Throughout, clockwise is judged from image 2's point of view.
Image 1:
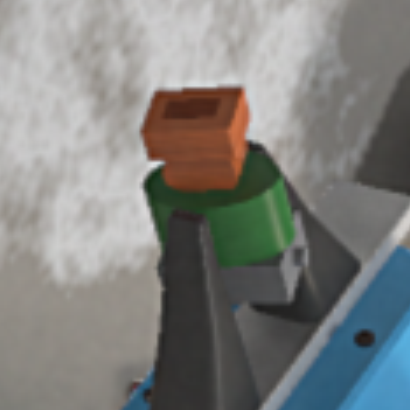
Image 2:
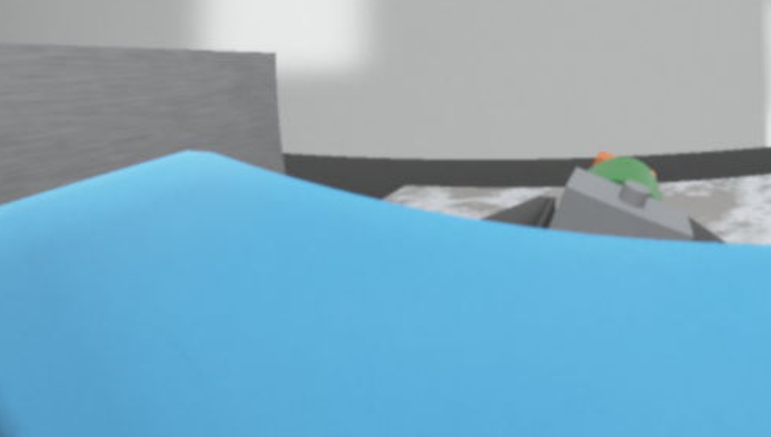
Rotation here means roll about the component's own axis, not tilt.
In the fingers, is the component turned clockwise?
Yes
